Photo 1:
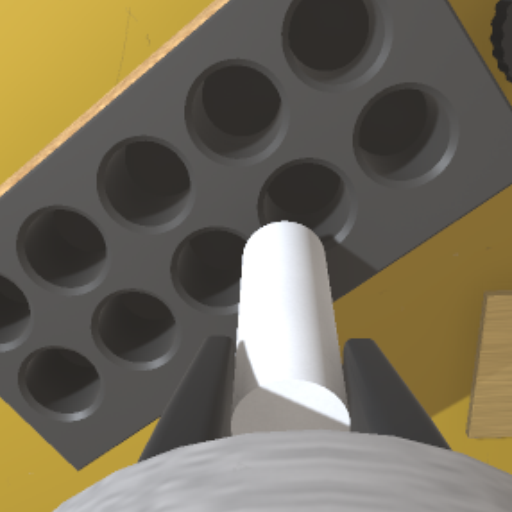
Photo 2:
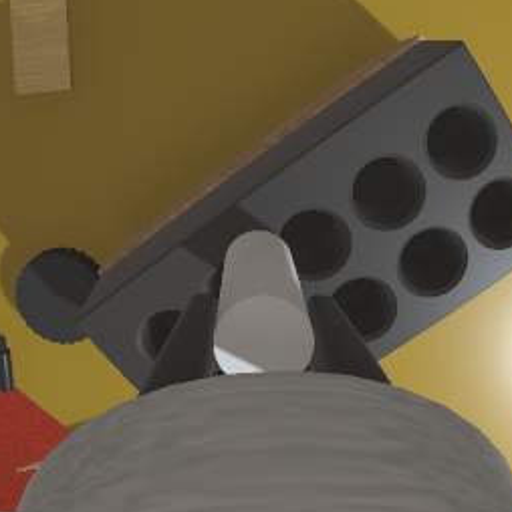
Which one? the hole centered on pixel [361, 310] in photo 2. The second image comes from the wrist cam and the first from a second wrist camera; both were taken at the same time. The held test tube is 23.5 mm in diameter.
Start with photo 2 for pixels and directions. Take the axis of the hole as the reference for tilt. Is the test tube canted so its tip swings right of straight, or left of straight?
Left
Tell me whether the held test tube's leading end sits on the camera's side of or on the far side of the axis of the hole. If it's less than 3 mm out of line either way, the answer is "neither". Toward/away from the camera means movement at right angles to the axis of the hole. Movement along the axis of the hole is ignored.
camera's side
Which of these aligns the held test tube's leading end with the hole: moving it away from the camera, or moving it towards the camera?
away
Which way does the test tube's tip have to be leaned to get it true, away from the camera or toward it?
Toward
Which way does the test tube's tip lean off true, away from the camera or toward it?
Away
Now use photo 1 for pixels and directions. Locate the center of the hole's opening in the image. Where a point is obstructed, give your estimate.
(146, 186)
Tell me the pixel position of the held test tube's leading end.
(283, 257)
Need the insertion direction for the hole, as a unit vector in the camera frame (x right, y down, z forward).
[0.04, -0.43, 0.90]
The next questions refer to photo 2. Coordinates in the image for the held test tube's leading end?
(258, 262)
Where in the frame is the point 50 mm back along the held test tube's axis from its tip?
(261, 308)
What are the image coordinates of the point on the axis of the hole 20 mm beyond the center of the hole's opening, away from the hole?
(370, 335)
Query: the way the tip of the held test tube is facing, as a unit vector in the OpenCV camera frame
[0.05, -0.28, 0.96]
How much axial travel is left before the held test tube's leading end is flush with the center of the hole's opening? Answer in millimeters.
3.1 mm
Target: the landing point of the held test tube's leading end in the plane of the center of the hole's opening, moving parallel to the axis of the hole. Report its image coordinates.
(258, 259)
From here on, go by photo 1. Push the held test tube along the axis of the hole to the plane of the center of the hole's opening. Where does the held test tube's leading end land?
(283, 254)
